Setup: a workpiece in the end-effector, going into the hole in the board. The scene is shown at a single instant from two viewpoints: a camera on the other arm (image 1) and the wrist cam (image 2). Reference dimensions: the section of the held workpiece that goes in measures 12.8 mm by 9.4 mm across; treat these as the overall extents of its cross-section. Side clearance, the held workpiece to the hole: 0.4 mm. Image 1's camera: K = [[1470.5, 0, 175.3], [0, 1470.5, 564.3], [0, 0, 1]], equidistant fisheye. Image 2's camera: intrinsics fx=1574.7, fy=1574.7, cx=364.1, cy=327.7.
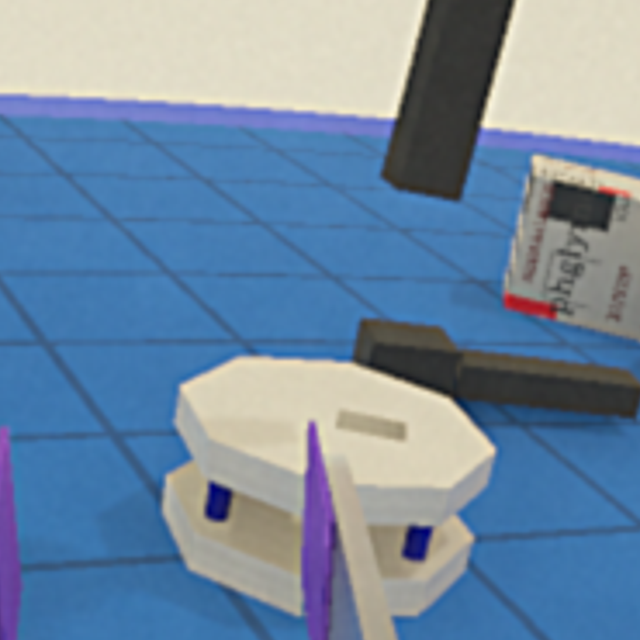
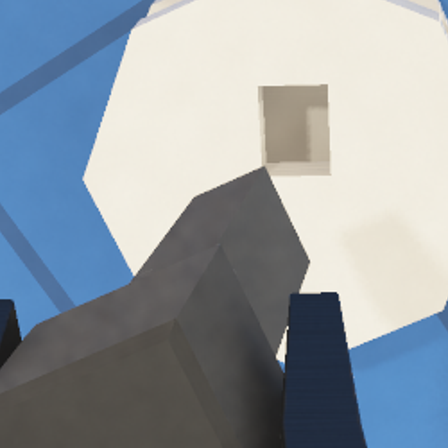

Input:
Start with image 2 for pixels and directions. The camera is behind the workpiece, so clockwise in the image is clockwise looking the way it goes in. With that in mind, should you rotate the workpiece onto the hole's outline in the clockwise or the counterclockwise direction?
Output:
Rotate it in the clockwise direction.
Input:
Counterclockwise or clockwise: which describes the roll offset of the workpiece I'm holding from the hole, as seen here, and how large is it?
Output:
Counterclockwise, 23°.
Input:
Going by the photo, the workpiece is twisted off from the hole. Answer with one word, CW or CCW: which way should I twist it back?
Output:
CW
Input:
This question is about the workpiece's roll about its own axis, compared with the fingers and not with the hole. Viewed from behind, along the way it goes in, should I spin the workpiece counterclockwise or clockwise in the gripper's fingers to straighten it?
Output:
clockwise
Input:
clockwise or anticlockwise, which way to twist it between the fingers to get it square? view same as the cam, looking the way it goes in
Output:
clockwise
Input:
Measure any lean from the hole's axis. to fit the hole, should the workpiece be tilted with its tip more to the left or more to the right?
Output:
left
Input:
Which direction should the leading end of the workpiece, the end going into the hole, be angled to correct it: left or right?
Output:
left
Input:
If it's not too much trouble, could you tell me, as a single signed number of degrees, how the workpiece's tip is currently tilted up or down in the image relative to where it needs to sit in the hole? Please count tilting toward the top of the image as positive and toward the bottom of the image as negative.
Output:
-4°
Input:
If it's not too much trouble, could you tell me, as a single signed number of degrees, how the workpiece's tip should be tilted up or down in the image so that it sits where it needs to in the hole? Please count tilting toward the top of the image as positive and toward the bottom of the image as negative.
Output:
+4°
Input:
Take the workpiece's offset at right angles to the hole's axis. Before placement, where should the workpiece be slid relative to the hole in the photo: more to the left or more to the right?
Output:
It should be slid more to the right.
